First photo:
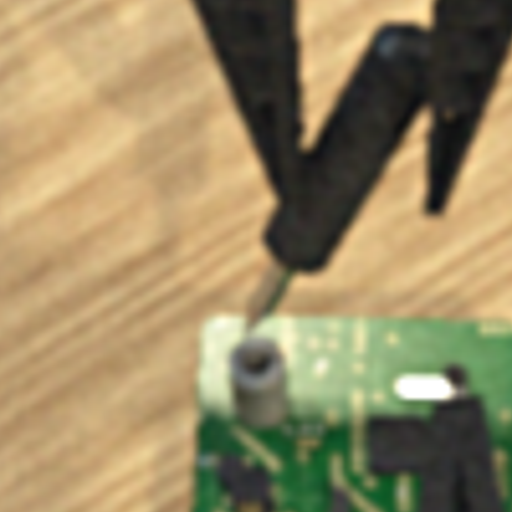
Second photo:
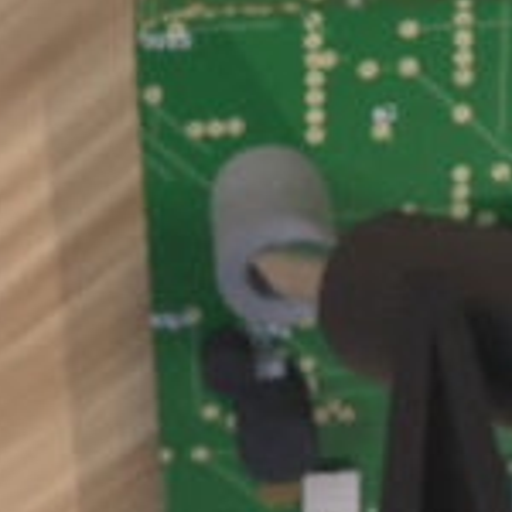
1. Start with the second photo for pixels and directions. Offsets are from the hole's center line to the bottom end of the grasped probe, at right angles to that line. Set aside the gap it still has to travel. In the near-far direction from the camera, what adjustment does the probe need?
Move it farther from the camera.

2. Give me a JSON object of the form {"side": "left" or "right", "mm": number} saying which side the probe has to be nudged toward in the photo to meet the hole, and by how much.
{"side": "right", "mm": 1.7}

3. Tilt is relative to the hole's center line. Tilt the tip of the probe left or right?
Right

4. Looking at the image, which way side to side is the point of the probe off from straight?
Left

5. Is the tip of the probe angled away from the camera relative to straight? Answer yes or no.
yes
